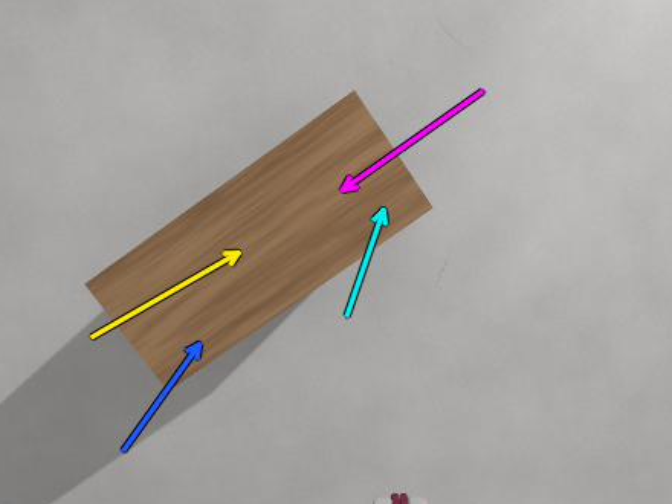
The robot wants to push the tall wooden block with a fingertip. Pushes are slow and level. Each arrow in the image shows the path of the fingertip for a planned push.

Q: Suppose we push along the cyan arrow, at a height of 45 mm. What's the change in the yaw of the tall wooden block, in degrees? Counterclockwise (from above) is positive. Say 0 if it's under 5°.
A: 12
